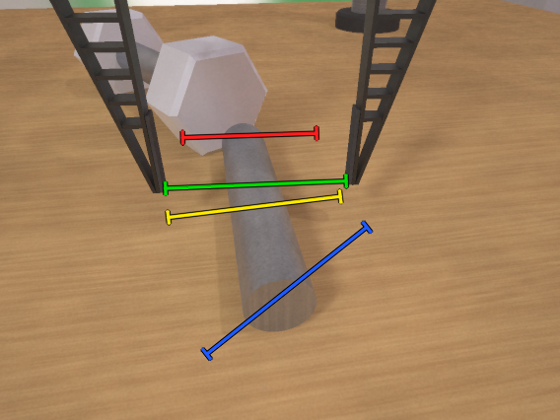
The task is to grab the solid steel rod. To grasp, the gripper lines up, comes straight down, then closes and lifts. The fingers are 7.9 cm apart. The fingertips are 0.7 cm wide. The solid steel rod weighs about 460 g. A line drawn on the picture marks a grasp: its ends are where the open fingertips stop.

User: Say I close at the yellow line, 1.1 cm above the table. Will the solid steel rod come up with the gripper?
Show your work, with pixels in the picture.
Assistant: Open fingertips: [168, 217] and [340, 196]
Way in: clear.
The fingers overlap it by 1.4 cm from their tips.
Width at the pads: 2.4 cm
Once gripped, the pads press on it head-on.
Weight: about 460 g
Center of mass: [256, 202], 0.1 cm horizontally from the middle of where it's gripped
The pads can hold that.
Answer: Yes
